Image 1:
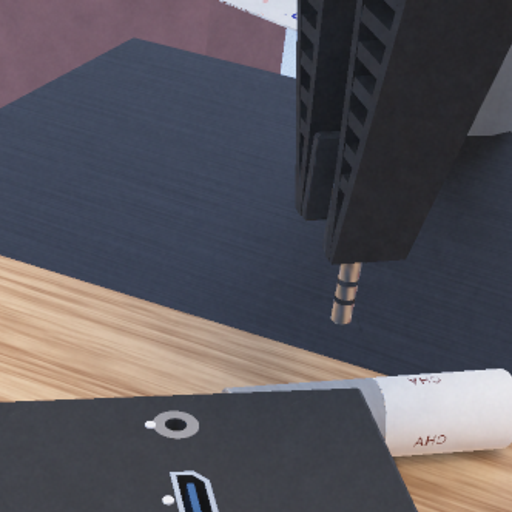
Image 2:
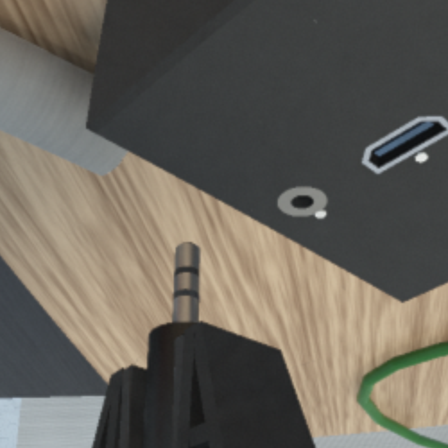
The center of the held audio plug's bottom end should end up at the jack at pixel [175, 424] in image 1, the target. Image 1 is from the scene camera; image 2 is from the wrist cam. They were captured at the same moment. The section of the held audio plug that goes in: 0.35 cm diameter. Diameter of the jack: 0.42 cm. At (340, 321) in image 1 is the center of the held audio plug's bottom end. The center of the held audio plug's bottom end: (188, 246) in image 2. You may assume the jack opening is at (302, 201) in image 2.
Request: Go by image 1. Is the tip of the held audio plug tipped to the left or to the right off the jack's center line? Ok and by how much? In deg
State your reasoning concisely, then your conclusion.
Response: Tip at (340, 321)
10 mm back along its center line: (350, 270)
If it were straight, that would be at (350, 271)
The difference has a component of 0.3 px to the left
At about 5.93 px/mm, that's 0.3 / 5.93 = 0.1 mm
Its back end leans asin(0.1 / 10) = 1° that way, so its tip points to the right
Answer: 1° right
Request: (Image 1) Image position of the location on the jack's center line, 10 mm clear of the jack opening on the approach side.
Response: (180, 380)
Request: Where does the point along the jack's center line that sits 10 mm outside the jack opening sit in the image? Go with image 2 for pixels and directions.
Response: (305, 248)
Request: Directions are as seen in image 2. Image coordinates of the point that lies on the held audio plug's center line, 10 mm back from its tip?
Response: (185, 310)
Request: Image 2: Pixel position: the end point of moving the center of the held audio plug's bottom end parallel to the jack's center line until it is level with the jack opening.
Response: (191, 125)
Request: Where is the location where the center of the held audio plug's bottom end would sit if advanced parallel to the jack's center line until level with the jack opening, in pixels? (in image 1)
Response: (320, 424)
